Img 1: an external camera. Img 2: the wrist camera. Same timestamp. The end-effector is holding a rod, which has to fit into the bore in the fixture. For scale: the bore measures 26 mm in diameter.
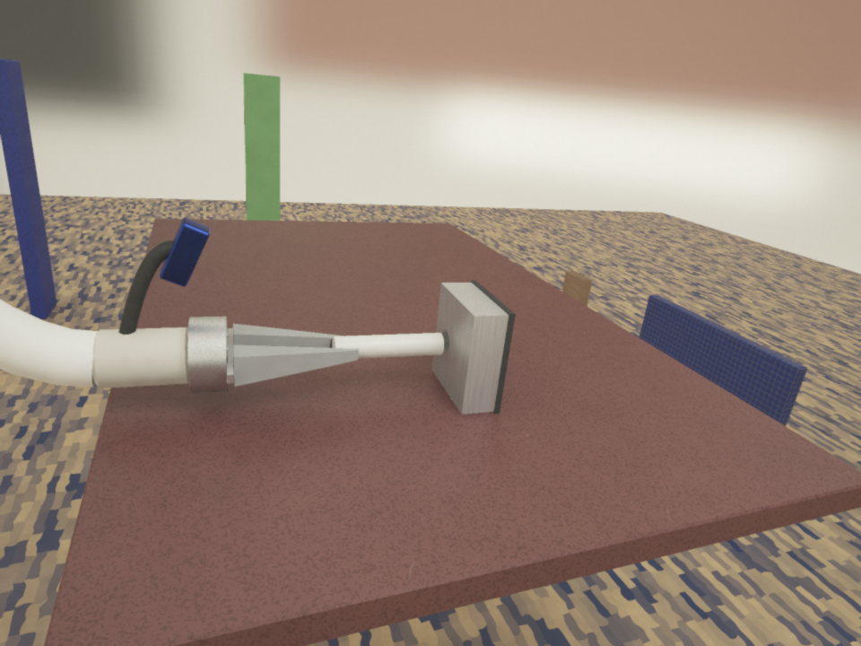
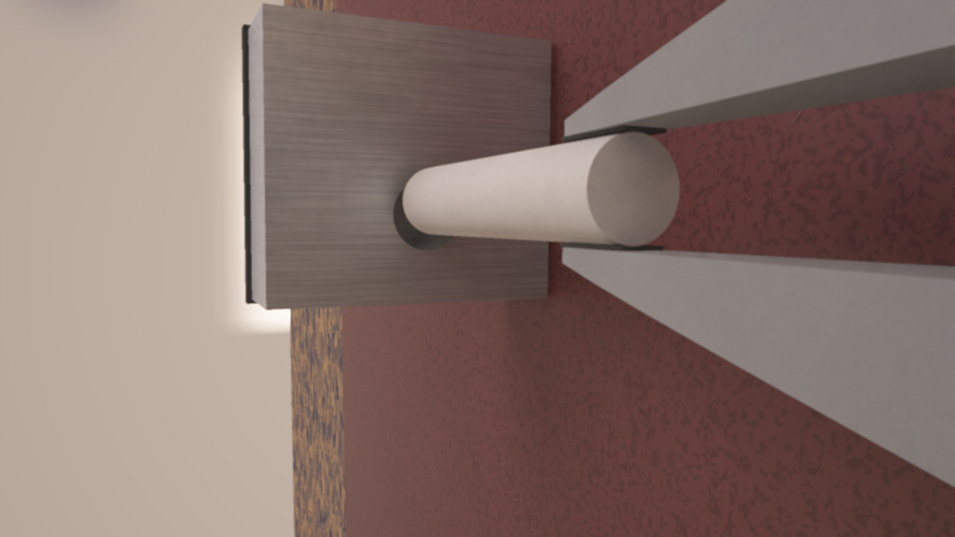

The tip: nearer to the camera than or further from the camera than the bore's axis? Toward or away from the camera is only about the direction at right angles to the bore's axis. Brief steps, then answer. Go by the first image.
The first image: tip at [440, 343], bore at [445, 341]
The second image: tip at [434, 201], bore at [427, 214]
Let g be the gap along the axis, d the offset away from the first image's camera, and s the offset downward in the first image
s ≈ 2.0 mm
In the first image it looks 5.4 mm out along the axis: 0.94 g + 0.34 d = 5.4
In the second image it looks -4.8 mm across the axis (down is positive): 0.91 d - 0.4 s = -4.8
Solving: g = 7.3 mm, d = -4.4 mm
Answer: Nearer
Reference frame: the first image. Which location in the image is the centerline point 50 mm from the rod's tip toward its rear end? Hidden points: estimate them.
[395, 345]
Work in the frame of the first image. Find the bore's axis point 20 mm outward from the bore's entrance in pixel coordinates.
[427, 342]
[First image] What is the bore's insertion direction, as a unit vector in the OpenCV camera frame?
[0.95, -0.03, 0.32]
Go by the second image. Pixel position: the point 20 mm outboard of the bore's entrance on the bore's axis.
[448, 214]
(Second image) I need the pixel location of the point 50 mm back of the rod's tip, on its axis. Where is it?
[496, 197]
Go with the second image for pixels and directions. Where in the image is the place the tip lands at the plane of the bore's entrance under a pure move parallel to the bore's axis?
[427, 201]
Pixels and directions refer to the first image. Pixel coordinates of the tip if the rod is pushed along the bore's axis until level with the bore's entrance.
[446, 343]
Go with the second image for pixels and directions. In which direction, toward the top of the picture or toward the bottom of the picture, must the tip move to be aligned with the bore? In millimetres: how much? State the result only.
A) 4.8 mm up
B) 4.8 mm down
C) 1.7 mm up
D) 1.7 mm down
B
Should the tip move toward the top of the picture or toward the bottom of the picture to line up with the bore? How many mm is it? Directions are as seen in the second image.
Down, 4.8 mm
